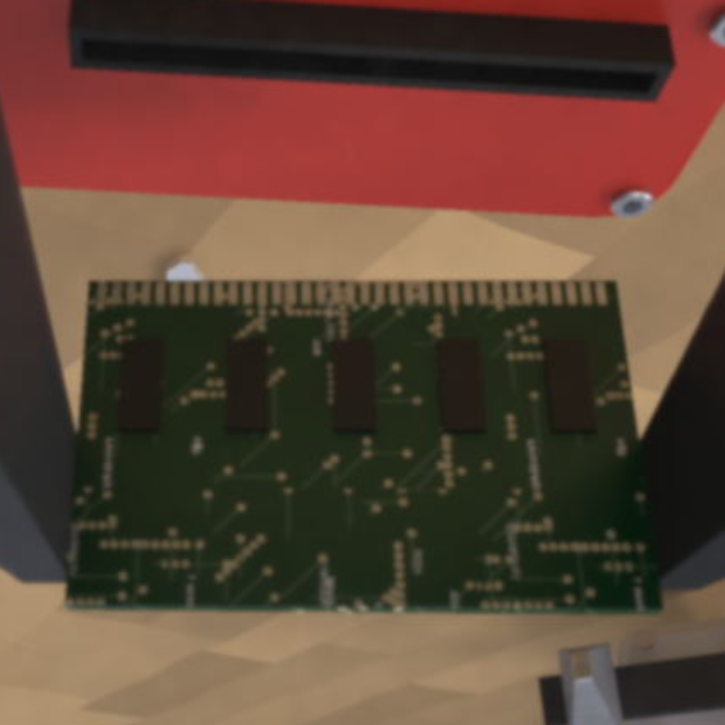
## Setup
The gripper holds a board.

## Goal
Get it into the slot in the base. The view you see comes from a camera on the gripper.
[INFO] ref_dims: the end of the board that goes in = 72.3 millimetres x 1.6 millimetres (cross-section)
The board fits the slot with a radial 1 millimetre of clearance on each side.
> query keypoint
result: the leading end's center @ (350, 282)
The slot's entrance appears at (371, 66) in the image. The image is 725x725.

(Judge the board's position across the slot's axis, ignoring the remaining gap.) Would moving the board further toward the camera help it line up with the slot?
Yes
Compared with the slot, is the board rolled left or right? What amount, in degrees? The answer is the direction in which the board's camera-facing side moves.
5° left
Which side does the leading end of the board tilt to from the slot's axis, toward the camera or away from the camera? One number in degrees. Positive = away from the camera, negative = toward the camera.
-1
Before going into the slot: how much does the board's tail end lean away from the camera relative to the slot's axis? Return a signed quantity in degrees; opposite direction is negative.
1
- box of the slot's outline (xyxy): [80, 38, 659, 93]
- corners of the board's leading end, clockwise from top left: (99, 279), (605, 279), (602, 286), (100, 286)
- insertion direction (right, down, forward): [0.02, -0.91, 0.42]
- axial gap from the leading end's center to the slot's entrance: 19.1 mm
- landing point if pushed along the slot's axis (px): (347, 173)
